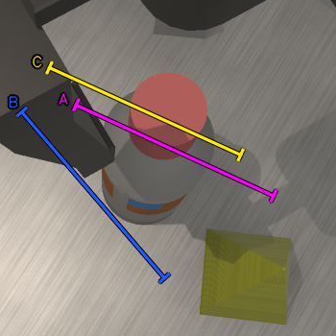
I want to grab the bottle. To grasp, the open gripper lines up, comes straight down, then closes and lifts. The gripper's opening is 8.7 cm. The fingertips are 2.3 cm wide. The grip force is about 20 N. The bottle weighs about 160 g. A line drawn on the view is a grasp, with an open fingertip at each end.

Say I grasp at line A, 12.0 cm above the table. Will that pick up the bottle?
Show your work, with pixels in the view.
Open fingertips: (76, 105) and (273, 195)
Way in: clear.
The fingers overlap it by 2.6 cm from their tips.
Width at the pads: 3.1 cm
Once gripped, the pads press on it about 20° from head-on.
Weight: about 160 g
Center of mass: (151, 160), 0.5 cm horizontally from the middle of where it's gripped
The pads can hold that.
Answer: Yes.
